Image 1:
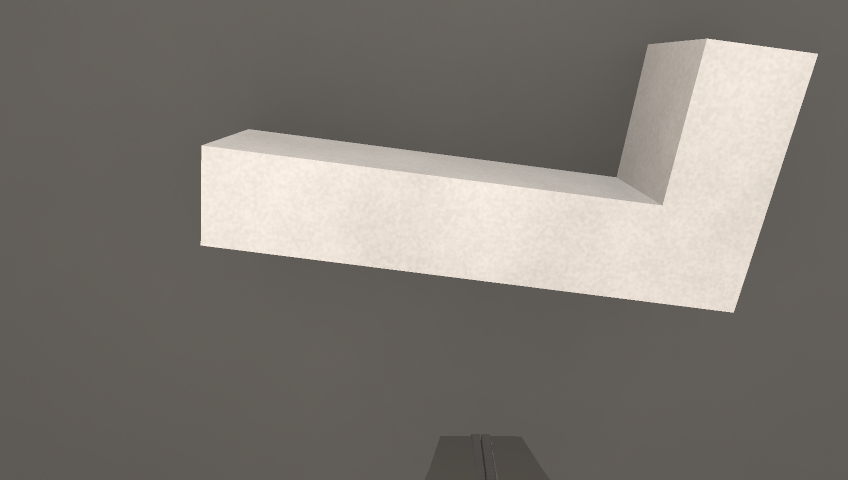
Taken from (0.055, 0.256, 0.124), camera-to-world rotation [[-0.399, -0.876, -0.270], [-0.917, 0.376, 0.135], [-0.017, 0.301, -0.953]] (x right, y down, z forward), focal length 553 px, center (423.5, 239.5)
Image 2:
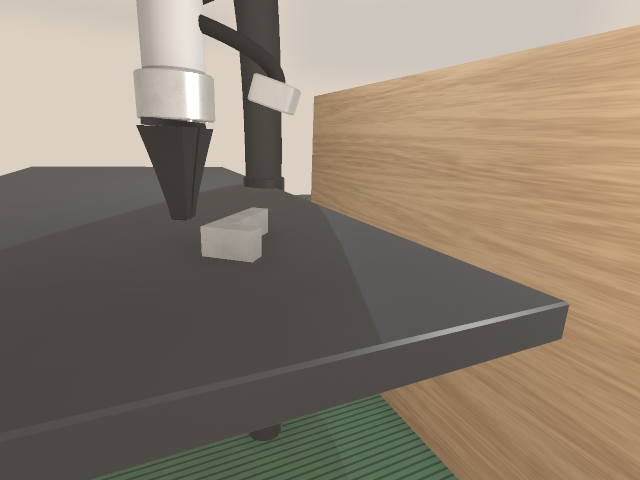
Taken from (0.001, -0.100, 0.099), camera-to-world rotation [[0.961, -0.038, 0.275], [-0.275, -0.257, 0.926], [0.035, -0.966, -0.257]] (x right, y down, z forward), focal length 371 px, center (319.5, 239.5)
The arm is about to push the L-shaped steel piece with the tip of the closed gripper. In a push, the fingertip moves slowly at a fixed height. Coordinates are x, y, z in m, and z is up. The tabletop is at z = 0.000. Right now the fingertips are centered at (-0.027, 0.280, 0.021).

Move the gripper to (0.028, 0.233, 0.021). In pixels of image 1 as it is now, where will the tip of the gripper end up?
(610, 154)

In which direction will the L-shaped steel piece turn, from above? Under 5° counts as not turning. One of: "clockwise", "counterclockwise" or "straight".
counterclockwise

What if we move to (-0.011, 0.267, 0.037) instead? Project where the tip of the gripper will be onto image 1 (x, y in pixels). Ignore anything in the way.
(521, 435)
